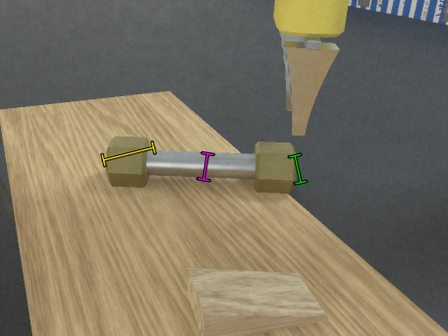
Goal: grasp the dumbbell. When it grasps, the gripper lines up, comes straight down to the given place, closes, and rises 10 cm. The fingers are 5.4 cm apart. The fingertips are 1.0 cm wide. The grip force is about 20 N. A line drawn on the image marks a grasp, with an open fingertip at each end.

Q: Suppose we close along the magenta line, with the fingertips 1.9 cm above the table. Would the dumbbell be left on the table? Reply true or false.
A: false
